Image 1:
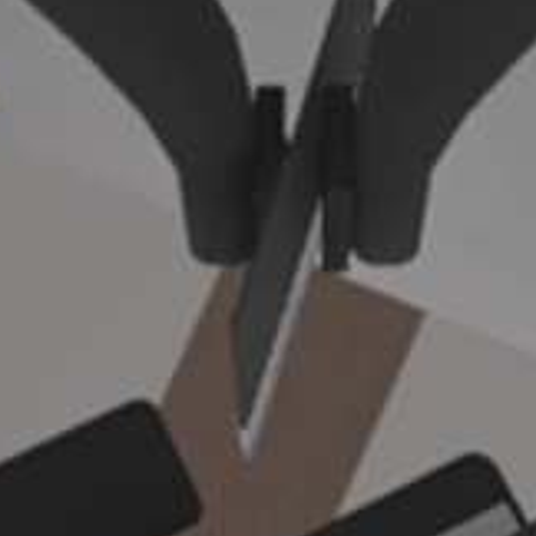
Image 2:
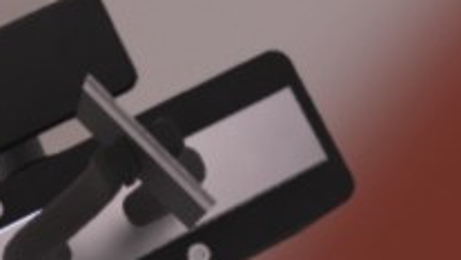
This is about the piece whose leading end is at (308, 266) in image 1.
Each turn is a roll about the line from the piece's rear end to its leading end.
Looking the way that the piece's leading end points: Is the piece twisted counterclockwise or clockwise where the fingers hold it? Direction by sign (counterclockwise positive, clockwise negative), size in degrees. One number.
-17
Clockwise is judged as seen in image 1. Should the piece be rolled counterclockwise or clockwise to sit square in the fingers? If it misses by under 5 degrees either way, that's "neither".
counterclockwise
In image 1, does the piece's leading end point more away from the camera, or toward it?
away
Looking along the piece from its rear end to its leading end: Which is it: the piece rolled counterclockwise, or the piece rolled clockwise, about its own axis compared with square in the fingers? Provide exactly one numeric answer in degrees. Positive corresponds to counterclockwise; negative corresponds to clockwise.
-17
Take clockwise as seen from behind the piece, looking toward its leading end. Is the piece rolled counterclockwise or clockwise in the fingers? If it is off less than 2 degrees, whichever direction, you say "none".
clockwise
